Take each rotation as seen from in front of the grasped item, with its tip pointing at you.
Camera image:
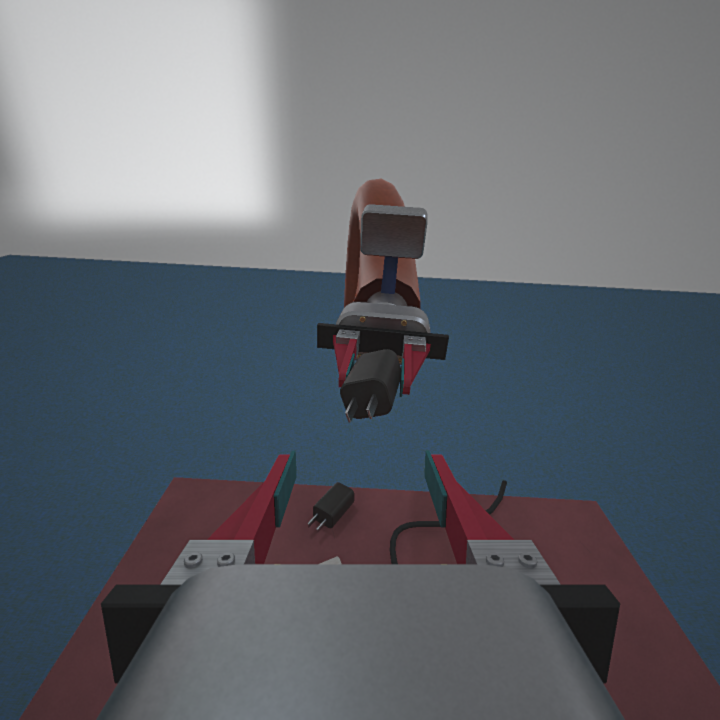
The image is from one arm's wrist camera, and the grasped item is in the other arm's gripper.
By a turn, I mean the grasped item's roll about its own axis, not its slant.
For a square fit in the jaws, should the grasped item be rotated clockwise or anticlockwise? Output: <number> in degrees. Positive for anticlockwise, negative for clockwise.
-21
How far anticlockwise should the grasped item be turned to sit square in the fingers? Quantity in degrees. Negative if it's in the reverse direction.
-21
